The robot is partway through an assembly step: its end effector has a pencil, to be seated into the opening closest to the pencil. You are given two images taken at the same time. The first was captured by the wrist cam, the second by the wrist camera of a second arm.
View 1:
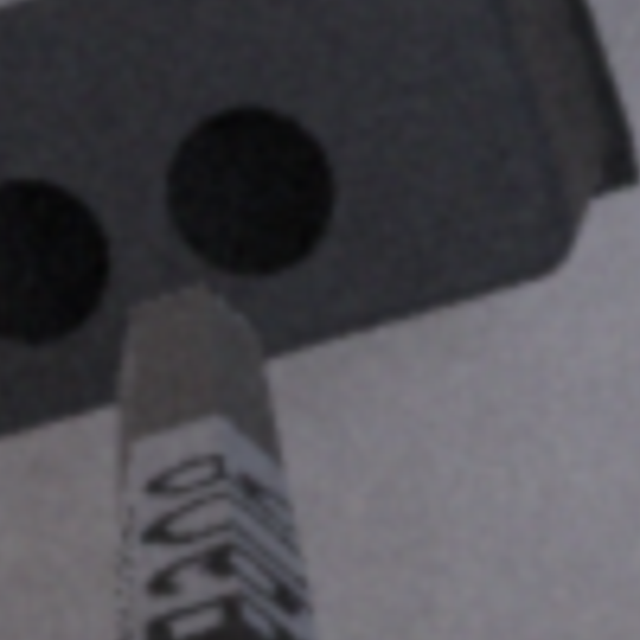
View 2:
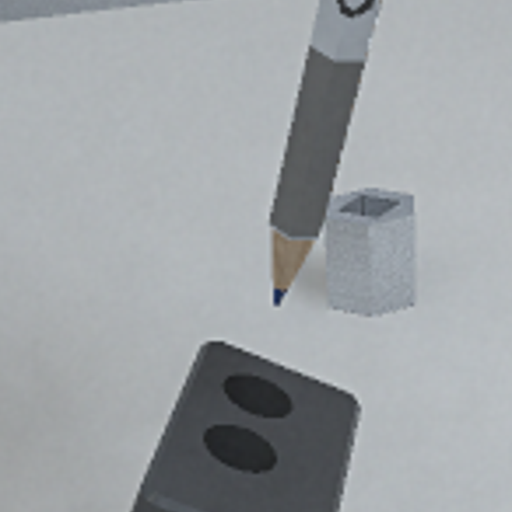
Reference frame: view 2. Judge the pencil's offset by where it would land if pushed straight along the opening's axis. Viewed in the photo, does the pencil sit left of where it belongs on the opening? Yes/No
Yes
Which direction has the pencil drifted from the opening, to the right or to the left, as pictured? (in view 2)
It has drifted to the left.
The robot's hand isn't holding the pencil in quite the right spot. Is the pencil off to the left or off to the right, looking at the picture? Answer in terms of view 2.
It's off to the left.
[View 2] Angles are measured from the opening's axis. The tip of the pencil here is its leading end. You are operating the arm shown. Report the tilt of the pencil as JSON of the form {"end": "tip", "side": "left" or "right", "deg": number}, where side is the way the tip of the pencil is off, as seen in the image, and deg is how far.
{"end": "tip", "side": "right", "deg": 6.7}
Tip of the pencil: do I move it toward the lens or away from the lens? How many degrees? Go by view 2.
Toward the lens, 10.7°
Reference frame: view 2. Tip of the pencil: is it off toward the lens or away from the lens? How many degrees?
Away from the lens, 10.7°
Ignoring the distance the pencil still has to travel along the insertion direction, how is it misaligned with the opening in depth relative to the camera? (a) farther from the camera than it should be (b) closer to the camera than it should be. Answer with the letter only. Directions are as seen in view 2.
a
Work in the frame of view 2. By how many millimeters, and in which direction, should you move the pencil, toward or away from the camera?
1 mm toward the camera
